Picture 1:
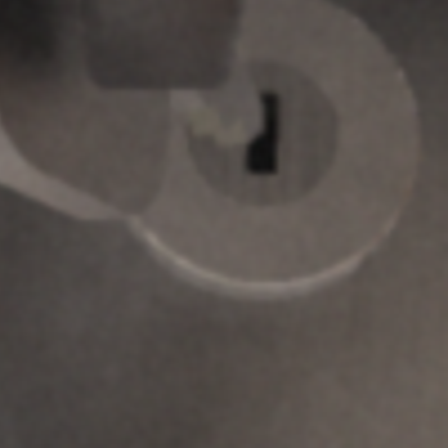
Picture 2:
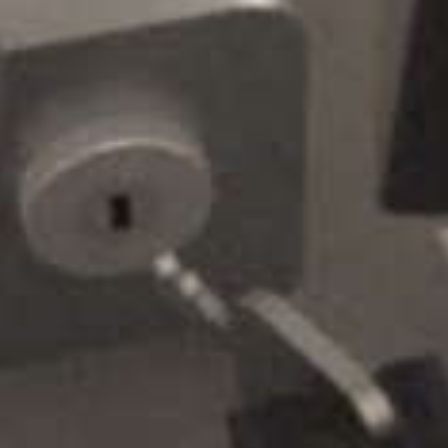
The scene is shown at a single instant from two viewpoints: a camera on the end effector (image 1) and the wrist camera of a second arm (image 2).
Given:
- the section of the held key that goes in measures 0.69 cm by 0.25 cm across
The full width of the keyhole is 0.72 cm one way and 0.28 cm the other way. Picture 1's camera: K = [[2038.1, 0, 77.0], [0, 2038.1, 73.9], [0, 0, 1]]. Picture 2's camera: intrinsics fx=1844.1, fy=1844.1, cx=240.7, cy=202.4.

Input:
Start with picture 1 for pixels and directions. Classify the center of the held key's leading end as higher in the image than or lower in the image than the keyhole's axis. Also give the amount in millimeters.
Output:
Lower, 1.7 mm
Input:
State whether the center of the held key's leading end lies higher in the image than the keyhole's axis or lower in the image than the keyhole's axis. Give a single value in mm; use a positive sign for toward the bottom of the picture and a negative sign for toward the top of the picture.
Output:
1.7
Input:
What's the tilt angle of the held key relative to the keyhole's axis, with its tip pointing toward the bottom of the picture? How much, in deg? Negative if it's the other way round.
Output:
1.0
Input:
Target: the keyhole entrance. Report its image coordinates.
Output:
[262, 133]
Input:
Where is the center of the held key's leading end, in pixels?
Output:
[247, 119]
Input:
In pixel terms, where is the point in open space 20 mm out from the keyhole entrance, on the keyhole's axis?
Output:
[279, 64]
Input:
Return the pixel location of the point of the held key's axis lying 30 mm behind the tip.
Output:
[76, 6]
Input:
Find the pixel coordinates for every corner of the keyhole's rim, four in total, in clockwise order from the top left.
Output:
[248, 91], [280, 93], [277, 175], [244, 173]
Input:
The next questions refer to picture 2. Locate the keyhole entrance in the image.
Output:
[120, 212]
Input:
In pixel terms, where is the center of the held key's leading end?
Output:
[150, 257]
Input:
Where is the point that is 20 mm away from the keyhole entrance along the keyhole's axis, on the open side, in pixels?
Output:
[153, 322]
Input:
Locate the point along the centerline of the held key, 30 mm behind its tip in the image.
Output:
[301, 394]
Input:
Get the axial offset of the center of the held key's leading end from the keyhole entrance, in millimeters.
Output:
10.7 mm
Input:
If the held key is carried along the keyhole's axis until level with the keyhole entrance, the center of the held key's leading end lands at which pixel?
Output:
[132, 200]
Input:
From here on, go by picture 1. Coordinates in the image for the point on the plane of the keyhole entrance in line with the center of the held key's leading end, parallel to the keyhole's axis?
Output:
[240, 152]
